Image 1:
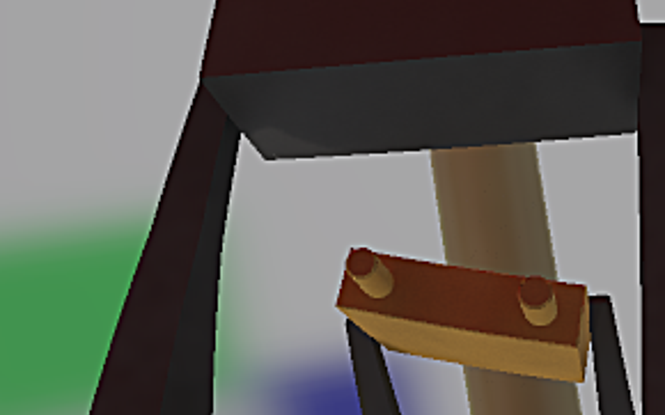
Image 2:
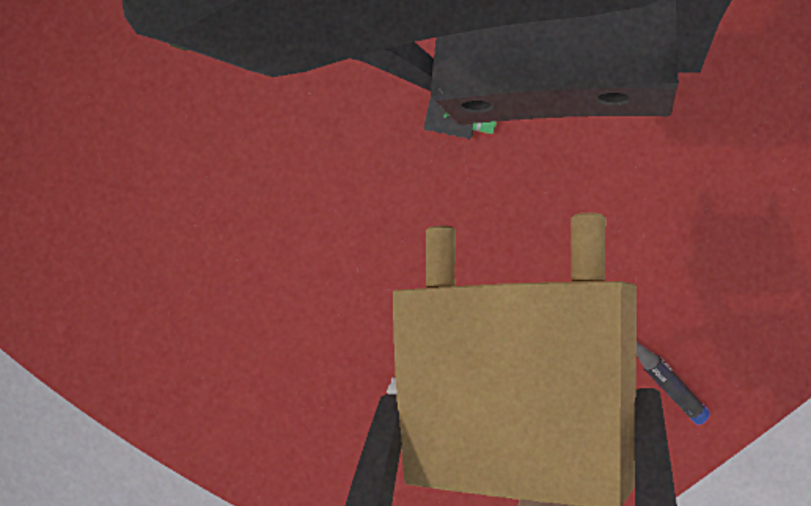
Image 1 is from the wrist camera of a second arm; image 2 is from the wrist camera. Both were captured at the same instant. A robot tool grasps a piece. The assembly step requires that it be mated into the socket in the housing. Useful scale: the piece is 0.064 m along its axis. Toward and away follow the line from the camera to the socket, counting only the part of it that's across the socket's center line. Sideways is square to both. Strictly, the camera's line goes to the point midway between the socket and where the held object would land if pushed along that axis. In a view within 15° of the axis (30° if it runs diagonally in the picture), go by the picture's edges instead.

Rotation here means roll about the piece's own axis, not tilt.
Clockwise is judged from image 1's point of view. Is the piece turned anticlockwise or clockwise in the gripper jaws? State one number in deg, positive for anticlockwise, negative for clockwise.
-13

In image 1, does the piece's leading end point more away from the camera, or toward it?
toward

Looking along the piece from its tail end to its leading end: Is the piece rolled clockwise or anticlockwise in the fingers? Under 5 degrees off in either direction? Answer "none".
anticlockwise

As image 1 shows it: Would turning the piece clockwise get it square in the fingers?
no

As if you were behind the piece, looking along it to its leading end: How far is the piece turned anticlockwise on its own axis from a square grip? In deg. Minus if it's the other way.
13
